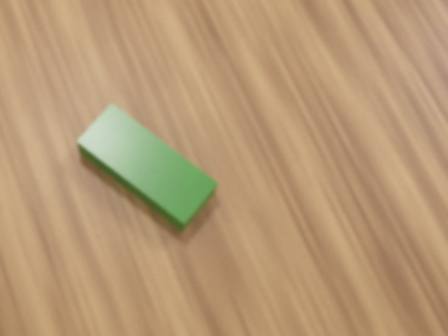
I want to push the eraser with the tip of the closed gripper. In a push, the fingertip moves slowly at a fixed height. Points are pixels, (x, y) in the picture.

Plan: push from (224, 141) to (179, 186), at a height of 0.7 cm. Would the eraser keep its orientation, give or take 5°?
No
